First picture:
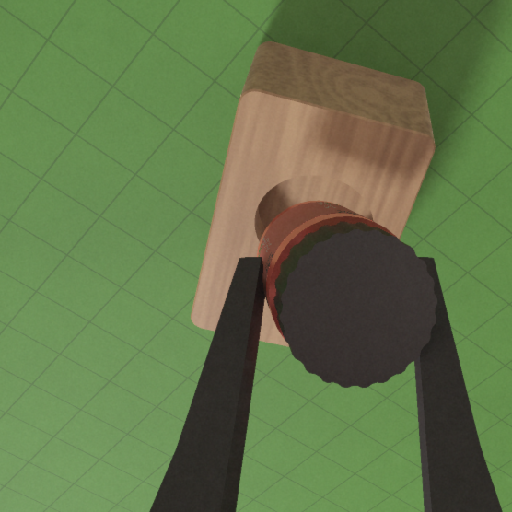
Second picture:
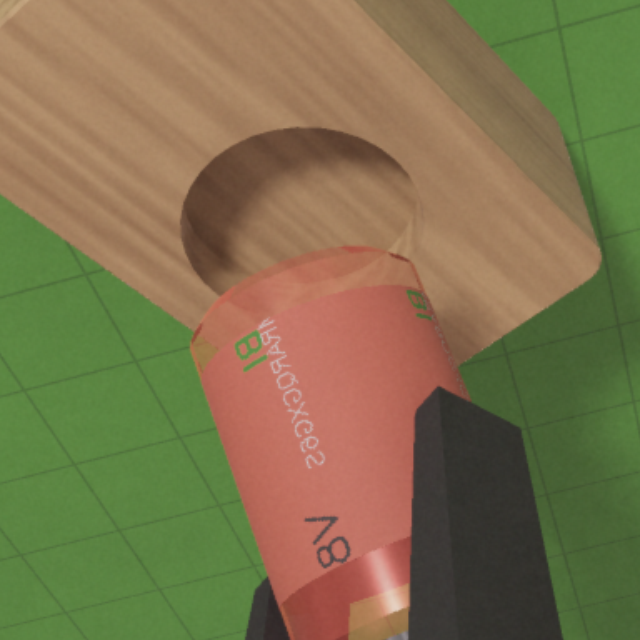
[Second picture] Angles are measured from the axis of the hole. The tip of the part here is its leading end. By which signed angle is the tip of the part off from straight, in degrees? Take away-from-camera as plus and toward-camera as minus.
-26.2°
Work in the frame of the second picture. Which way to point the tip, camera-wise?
Away from the camera.
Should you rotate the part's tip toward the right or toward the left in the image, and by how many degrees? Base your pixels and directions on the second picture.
Toward the right, 16.1°
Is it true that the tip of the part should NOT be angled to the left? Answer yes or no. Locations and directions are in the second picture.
yes
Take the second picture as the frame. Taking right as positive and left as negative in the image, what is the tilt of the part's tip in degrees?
-16.1°
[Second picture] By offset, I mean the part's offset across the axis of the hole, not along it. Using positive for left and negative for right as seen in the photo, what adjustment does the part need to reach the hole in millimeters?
-0.9 mm
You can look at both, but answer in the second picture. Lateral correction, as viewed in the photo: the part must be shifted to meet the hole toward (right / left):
Right
